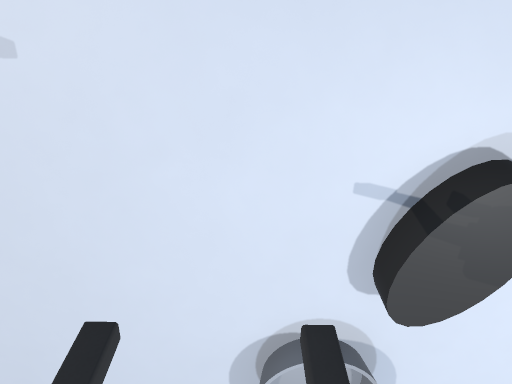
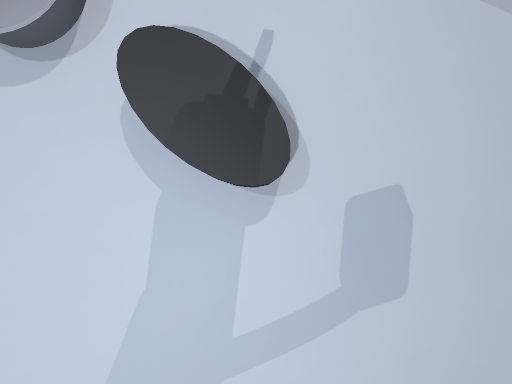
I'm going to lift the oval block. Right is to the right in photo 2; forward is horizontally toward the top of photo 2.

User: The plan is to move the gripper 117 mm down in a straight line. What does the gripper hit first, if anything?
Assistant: Nothing
